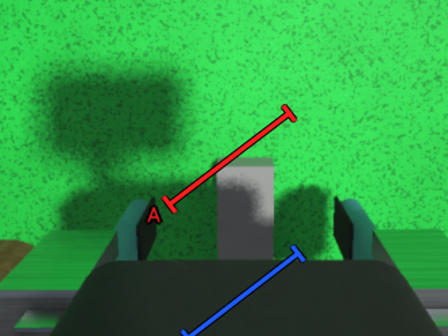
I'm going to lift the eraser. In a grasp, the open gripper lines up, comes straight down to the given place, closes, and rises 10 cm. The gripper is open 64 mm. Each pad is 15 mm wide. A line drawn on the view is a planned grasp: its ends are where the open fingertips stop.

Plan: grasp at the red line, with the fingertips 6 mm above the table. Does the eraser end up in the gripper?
No
